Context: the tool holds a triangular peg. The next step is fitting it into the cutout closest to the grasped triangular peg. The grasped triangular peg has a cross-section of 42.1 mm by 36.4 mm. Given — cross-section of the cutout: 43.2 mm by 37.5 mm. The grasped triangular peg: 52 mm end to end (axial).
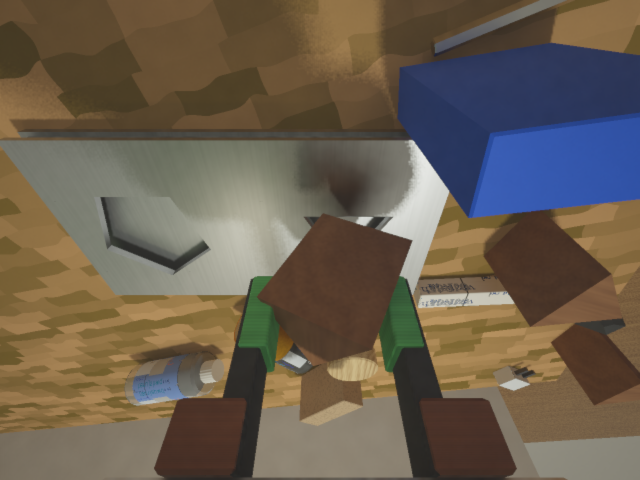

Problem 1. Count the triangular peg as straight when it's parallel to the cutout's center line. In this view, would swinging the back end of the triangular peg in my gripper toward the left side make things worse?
Yes
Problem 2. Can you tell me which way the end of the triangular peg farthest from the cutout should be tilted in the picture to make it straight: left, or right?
Right
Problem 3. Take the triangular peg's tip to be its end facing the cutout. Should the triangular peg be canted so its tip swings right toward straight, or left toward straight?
Left
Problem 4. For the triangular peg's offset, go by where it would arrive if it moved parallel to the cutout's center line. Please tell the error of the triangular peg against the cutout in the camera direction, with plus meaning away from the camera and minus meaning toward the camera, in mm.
-8.0 mm
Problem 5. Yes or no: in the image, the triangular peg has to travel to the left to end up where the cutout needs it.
Yes
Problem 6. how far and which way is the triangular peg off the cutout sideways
7.3 mm right
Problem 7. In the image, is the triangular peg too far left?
No
